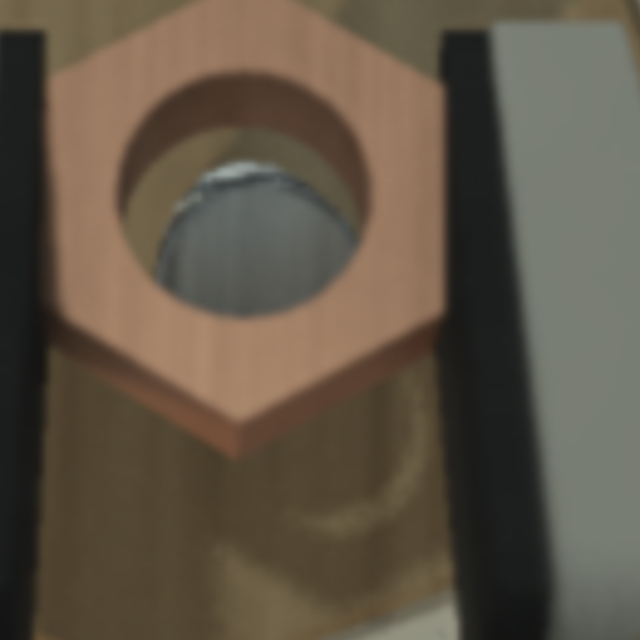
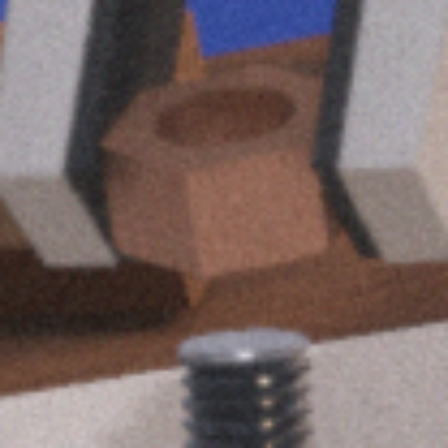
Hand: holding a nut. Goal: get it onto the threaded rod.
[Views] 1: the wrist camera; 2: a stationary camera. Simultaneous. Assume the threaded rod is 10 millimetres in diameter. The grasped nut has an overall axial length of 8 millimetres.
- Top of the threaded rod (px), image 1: x=263, y=290
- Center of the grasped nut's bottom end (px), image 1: x=241, y=244
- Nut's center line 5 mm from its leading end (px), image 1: x=242, y=214
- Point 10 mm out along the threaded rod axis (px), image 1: x=267, y=304
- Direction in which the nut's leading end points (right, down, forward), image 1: [0.00, 0.35, 0.94]
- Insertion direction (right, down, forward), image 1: [0.00, 0.07, 1.00]
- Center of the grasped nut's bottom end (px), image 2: x=240, y=224
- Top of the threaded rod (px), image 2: x=243, y=341
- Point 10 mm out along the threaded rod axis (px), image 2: x=236, y=206
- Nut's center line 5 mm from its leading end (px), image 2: x=231, y=161
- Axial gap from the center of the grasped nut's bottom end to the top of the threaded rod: 9.1 mm
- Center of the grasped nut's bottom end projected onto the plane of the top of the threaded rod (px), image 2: x=247, y=348
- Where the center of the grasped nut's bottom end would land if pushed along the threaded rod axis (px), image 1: x=238, y=234

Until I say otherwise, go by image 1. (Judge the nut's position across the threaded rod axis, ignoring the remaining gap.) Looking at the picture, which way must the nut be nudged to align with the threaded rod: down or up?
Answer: Down

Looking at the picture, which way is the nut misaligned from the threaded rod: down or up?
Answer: Up

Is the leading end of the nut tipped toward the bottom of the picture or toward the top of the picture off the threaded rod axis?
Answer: Down

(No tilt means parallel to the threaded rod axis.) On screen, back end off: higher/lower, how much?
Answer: Higher, 17°
